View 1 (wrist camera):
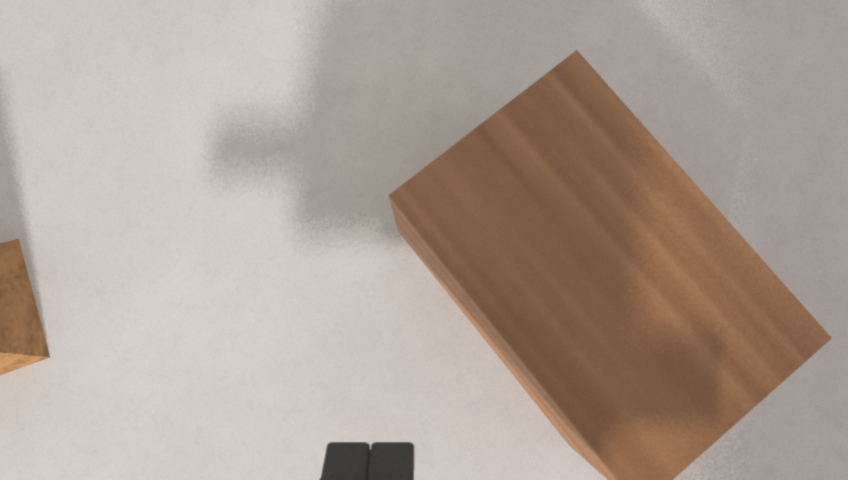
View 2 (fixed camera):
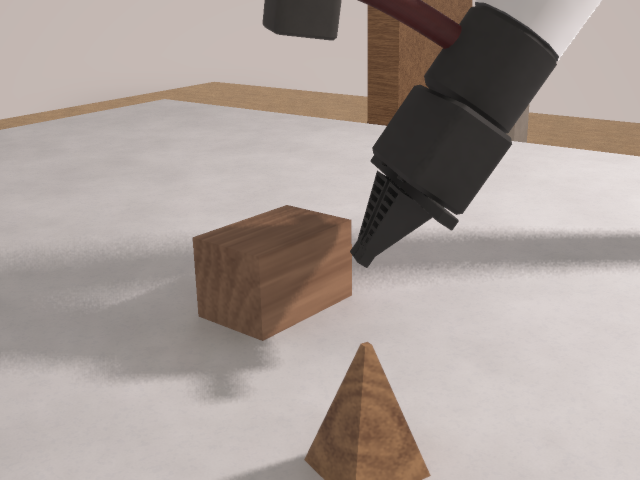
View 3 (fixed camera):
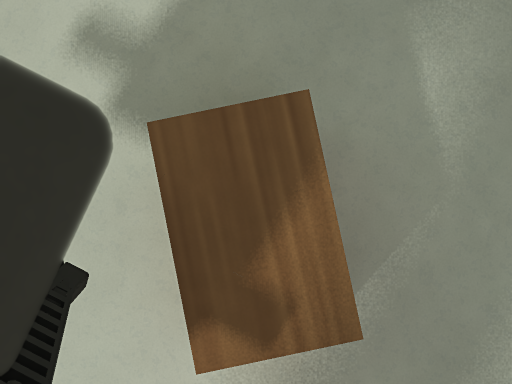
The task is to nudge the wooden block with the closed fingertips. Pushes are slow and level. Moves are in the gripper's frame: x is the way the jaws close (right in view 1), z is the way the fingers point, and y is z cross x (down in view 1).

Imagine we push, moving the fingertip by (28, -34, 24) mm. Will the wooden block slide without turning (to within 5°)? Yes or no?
No

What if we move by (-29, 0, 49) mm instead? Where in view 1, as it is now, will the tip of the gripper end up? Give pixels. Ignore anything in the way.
(283, 313)

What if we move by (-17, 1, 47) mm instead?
(326, 320)
